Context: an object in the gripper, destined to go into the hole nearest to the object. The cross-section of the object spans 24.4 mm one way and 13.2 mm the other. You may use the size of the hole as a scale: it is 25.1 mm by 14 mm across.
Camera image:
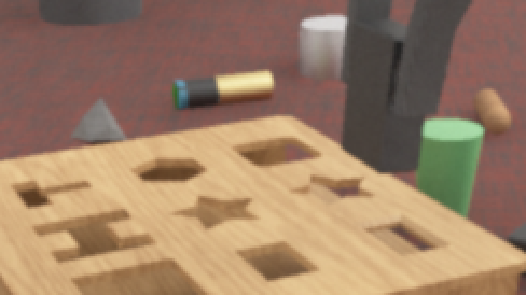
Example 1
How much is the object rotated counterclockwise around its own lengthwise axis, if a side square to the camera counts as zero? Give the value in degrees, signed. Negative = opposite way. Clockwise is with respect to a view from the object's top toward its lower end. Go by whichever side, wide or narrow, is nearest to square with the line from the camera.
31
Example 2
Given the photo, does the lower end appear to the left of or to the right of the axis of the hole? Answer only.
Left
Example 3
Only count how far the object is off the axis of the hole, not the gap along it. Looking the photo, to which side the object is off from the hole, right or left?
Left
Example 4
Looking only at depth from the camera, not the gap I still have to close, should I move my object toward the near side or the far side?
Toward the far side.
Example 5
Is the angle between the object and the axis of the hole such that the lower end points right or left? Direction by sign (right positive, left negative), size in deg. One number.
-4
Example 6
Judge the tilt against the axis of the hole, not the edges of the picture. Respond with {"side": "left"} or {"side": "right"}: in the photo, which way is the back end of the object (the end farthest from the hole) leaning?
{"side": "right"}
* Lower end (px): (378, 161)
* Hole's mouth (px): (401, 234)
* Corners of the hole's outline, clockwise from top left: (362, 224), (399, 216), (442, 244), (404, 252)
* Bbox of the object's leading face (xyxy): [344, 149, 413, 174]
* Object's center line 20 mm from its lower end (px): (385, 95)
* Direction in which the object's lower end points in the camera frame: [-0.04, 0.87, 0.49]
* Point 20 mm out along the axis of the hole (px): (405, 174)
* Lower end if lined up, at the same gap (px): (406, 156)
